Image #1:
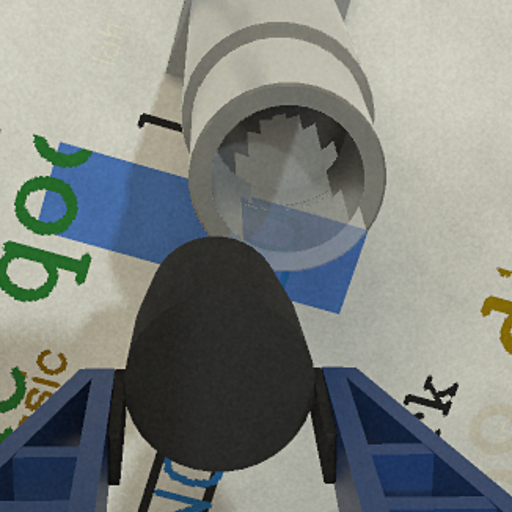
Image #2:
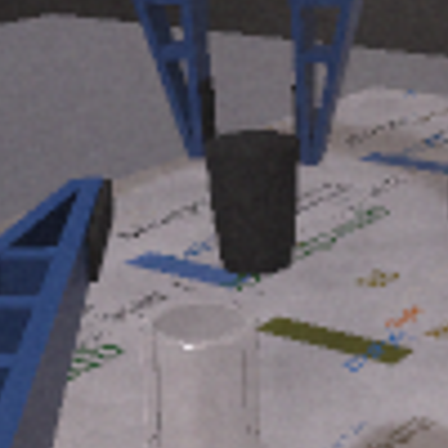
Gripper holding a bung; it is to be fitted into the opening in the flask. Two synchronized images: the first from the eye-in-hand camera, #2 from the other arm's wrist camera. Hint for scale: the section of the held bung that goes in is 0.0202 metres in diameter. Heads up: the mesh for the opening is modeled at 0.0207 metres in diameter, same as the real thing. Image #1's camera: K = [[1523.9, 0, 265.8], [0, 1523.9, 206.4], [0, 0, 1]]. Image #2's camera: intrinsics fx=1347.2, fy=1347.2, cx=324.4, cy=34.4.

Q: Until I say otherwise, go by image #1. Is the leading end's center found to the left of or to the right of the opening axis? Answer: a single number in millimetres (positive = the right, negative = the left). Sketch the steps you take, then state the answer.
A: Leading end at (214, 298), opening at (287, 179)
Gap along the axis ≈ 10.6 mm
Pushed straight in, it lands at (214, 270)
Its miss has a component of 78.9 px to the left
Scale that way ≈ 7.37 px/mm
Offset = 78.9 / 7.37 = 10.7 mm
=> -10.7

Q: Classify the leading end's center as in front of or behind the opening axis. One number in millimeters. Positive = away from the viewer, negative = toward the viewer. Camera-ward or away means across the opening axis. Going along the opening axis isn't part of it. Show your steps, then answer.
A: Image #1: leading end at (214, 298), opening at (287, 179)
Image #2: leading end at (257, 262), opening at (199, 321)
Let g be the gap along the axis, d the offset away from image #1's camera, and s the offset to the right in image #1
s ≈ -10.7 mm
In image #1 it looks 13.8 mm out along the axis: 0.29 g + 0.95 d + 0.09 s = 13.8
In image #2 it looks 12.9 mm out along the axis: 0.93 g + 0.36 d + 0.12 s = 12.9
Solving: g = 10.5 mm, d = 12.3 mm
=> 12.3

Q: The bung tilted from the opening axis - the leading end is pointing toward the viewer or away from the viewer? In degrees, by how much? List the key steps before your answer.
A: If it were straight, the bung would be seen about 21° from end-on
It's seen about 19° from end-on
Its tail end leans 21 - 19 = 2° toward the viewer, so its leading end points away from the viewer
=> Away, 2°

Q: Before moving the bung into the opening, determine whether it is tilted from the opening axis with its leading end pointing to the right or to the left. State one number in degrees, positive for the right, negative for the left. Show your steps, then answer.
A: Leading end at (214, 298)
20 mm back along its center line: (218, 354)
If it were straight, that would be at (214, 359)
The difference has a component of 3.8 px to the right
At about 8.5 px/mm, that's 3.8 / 8.5 = 0.4 mm
Its tail end leans asin(0.4 / 20) = 1° that way, so its leading end points to the left
=> -1
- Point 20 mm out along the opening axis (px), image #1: (295, 227)
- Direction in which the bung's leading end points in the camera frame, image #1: [-0.05, -0.27, 0.96]
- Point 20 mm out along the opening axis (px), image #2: (196, 237)
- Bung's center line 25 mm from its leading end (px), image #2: (252, 160)
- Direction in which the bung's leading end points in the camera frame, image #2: [0.04, 0.98, 0.20]
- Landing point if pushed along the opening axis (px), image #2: (258, 304)
